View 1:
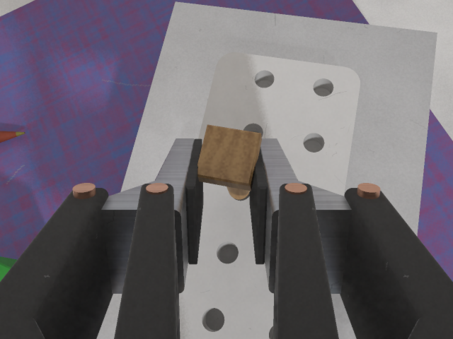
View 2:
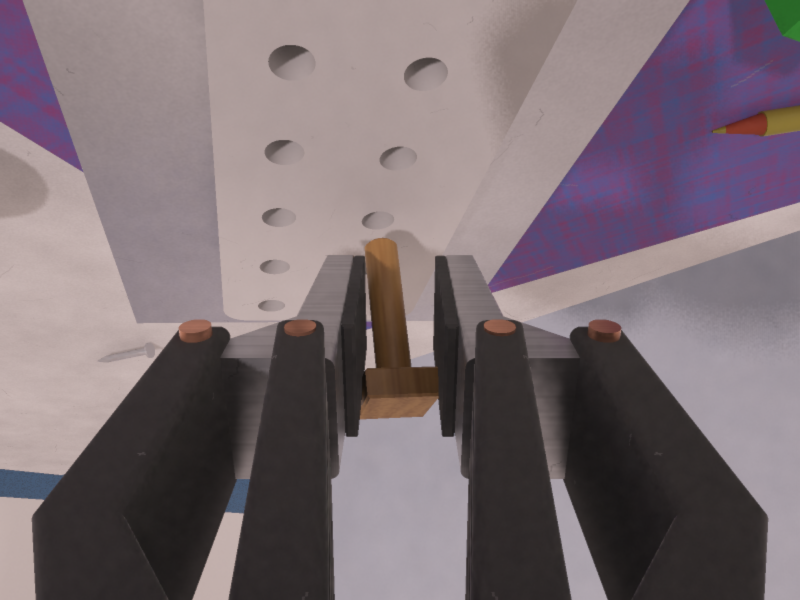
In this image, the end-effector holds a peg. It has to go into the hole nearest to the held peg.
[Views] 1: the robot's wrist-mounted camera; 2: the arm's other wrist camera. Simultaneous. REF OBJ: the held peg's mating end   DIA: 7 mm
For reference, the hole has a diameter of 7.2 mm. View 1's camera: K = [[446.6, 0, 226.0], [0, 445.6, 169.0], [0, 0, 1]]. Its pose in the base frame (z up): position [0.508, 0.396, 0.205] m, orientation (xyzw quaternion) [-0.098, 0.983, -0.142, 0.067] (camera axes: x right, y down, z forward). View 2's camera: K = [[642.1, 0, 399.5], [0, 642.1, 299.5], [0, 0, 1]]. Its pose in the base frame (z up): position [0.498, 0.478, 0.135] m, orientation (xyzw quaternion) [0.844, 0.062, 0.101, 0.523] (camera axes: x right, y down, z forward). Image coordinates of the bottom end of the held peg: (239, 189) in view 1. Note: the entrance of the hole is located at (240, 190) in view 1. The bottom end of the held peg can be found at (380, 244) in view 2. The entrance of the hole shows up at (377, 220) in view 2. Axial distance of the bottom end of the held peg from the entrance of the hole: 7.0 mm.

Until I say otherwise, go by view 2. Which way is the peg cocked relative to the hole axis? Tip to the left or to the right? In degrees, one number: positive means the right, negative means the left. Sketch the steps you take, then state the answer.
Tip at (380, 244)
30 mm back along its center line: (394, 377)
If it were straight, that would be at (394, 377)
The difference has a component of 0.0 px to the right
At about 5.16 px/mm, that's 0.0 / 5.16 = 0.0 mm
Its rear end leans asin(0.0 / 30) = 0° that way
Final answer: 0

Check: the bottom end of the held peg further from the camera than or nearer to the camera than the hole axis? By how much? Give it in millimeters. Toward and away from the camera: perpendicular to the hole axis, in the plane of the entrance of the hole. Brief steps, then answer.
View 2: tip at (380, 244), hole at (377, 220)
View 1: tip at (239, 189), hole at (240, 190)
Let g be the gap along the axis, d the offset away from view 2's camera, and s the offset to the right in view 2
s ≈ 0.0 mm
In view 2 it looks 5.1 mm out along the axis: 0.84 g + 0.54 d = 5.1
In view 1 it looks 0.4 mm out along the axis: 0.26 g + 0.94 d + 0.24 s = 0.4
Solving: g = 7.1 mm, d = -1.5 mm
Final answer: Nearer, 1.5 mm
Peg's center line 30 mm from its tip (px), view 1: (230, 161)
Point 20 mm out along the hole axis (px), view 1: (235, 174)
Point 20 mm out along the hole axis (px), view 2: (386, 302)
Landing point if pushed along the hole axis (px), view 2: (377, 217)
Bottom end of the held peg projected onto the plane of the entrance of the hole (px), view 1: (240, 194)
